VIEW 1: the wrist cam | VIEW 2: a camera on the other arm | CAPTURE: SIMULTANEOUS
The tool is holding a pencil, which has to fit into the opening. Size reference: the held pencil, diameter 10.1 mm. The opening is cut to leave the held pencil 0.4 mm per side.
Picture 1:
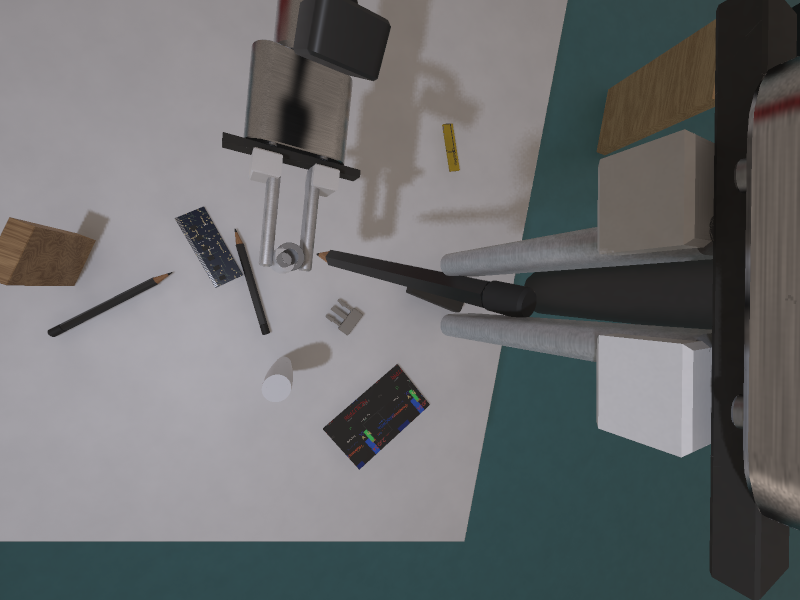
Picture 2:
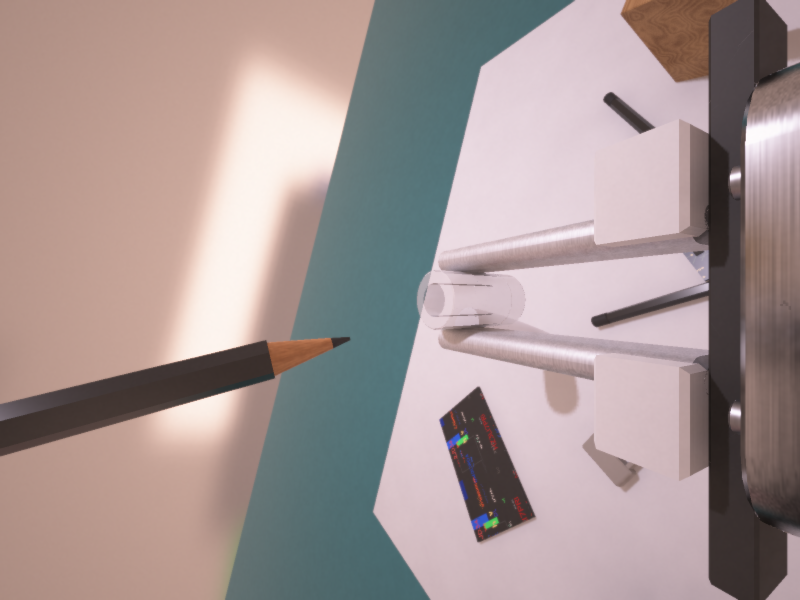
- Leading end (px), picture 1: (317, 254)
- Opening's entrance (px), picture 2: (433, 299)
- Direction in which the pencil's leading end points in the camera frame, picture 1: [-0.62, -0.21, 0.75]
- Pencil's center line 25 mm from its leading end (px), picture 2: (252, 363)
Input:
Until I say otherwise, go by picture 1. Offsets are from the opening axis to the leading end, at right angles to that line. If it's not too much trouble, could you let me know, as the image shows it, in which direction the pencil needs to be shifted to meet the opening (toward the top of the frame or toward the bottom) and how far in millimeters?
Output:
Toward the top of the frame, 1 mm
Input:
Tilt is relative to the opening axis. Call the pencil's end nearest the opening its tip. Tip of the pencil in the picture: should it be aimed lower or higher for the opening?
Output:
lower
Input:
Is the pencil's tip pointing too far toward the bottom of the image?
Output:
No
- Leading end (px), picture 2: (349, 338)
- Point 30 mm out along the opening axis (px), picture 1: (299, 251)
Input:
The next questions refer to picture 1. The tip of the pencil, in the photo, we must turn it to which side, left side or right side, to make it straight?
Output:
right
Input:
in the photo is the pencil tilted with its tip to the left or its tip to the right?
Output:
left
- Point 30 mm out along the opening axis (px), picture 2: (347, 299)
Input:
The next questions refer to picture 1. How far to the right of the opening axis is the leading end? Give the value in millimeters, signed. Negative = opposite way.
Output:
11
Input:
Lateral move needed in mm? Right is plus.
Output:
-11 mm
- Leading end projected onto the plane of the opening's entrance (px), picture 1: (306, 258)
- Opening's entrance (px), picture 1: (290, 256)
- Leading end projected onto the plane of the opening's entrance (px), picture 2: (433, 332)
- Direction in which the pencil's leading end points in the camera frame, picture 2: [0.90, -0.21, 0.37]
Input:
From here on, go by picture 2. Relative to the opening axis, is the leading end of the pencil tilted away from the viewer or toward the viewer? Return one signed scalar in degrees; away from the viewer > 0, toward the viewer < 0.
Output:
-11.2
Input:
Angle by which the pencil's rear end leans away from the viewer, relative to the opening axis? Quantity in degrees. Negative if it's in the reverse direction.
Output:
11.2
